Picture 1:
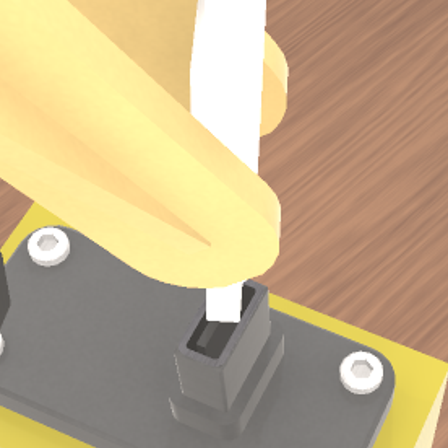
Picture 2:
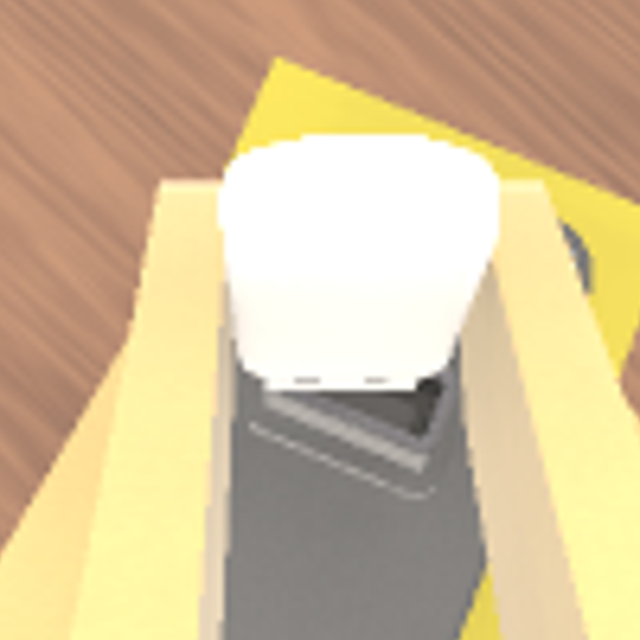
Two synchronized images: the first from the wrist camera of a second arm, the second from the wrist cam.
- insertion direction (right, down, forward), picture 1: [-0.01, 0.52, 0.86]
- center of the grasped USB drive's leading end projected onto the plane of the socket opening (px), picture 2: (337, 371)
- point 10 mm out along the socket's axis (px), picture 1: (216, 279)
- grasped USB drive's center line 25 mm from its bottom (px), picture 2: (349, 293)
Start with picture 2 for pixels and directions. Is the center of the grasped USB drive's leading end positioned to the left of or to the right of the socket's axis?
left
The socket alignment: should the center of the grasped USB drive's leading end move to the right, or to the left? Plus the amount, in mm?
2 mm right
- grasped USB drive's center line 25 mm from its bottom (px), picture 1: (227, 171)
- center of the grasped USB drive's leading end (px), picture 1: (225, 284)
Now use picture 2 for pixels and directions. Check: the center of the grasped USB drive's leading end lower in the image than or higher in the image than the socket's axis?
higher
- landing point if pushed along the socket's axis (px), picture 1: (228, 304)
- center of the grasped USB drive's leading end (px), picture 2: (339, 363)
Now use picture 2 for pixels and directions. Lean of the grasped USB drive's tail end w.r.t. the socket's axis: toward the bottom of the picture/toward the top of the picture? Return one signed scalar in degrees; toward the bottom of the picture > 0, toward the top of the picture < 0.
-4
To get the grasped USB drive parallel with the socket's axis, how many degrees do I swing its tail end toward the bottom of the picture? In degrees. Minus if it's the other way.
+4
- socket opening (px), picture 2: (364, 380)
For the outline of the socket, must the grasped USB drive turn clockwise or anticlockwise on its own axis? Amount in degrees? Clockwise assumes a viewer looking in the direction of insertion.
23° clockwise
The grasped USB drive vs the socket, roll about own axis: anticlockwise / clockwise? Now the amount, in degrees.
23° anticlockwise
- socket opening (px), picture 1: (221, 317)
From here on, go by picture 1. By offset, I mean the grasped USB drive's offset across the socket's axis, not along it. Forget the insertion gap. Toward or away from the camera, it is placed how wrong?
Too far away from the camera
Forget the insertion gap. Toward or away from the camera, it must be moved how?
Toward the camera
